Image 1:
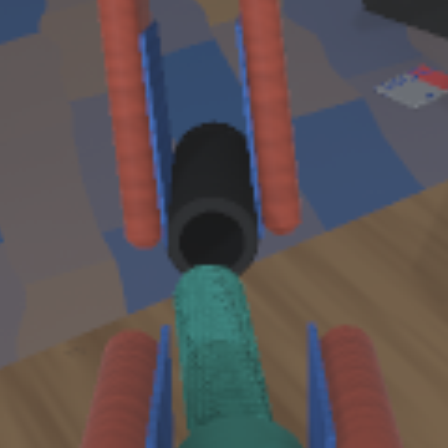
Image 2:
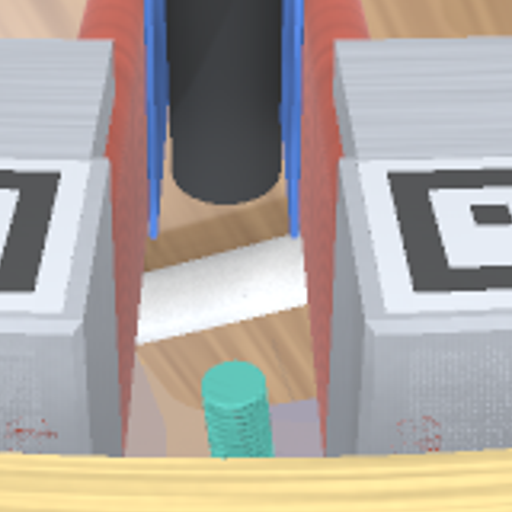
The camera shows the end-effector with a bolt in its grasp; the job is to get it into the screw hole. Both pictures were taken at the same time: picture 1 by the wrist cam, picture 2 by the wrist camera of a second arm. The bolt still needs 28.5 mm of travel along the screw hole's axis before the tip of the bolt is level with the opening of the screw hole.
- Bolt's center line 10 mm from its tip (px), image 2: (239,435)
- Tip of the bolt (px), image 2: (233,382)

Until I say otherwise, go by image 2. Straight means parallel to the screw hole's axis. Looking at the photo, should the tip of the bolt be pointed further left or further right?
It should be pointed further right.
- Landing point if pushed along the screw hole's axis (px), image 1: (210,206)

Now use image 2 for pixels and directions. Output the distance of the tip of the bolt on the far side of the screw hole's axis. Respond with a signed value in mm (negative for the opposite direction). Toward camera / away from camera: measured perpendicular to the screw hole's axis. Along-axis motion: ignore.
-5

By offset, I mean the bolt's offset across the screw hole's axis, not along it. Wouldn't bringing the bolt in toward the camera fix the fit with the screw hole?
No
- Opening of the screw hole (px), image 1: (212,242)
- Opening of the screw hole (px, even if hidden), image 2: (226,173)

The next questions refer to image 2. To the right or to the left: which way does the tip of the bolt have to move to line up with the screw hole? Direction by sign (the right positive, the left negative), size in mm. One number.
0

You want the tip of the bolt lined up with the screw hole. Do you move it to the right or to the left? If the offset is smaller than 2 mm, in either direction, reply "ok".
ok
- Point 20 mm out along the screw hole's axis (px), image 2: (228,304)
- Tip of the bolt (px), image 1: (208,296)
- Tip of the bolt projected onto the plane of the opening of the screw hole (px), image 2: (230,201)
